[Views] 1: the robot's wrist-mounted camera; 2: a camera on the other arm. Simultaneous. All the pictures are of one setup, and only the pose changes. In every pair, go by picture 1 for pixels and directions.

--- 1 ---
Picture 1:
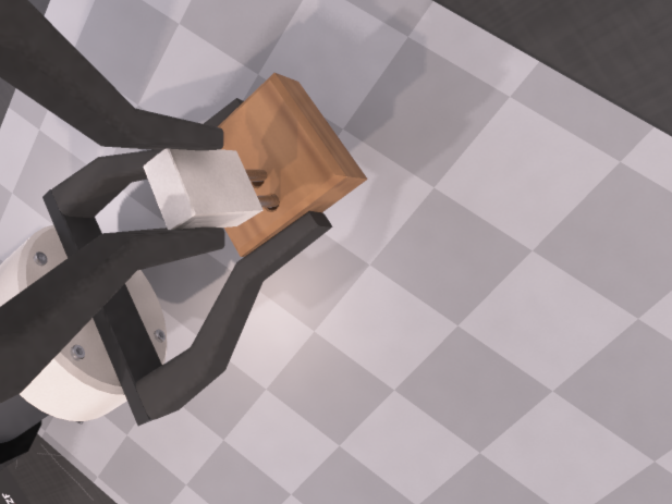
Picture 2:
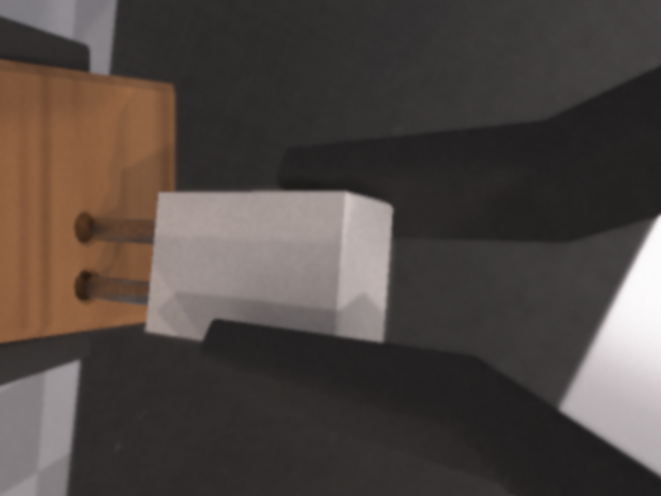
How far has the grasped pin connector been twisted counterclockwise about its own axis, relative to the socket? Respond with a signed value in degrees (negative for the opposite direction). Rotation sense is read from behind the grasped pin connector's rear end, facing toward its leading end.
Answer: -8
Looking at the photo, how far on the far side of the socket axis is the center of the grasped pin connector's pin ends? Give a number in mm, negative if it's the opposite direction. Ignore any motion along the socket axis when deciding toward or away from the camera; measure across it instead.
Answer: -1.5
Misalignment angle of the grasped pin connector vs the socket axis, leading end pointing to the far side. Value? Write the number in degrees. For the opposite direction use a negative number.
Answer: -3
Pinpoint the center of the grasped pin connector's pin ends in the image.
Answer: (268, 188)
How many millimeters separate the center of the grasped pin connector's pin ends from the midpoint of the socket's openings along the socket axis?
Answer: 0.3 mm

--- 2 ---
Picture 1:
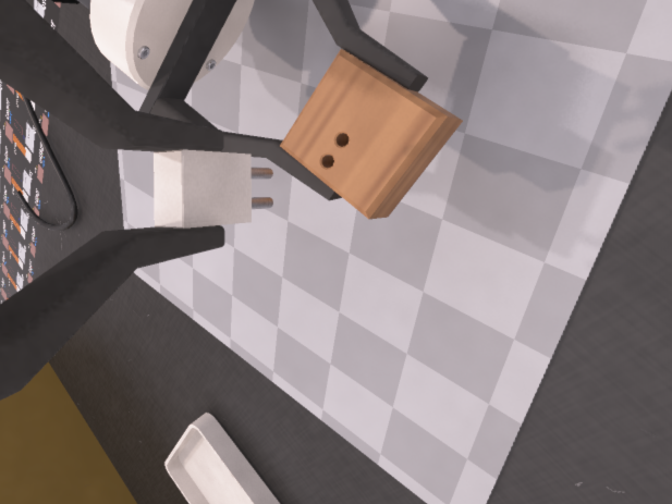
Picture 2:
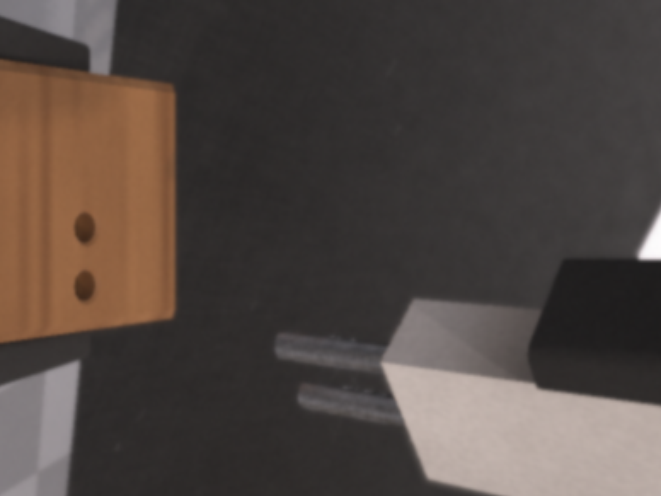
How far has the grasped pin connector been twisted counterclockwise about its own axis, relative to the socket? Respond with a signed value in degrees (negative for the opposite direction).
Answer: +38
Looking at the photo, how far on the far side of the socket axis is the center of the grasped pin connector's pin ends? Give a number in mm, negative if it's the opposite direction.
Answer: +3.8
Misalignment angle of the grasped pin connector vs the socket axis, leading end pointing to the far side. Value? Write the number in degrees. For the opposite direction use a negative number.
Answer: 0
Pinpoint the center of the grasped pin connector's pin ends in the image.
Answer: (268, 188)
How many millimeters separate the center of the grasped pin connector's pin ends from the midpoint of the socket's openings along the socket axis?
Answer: 29.7 mm
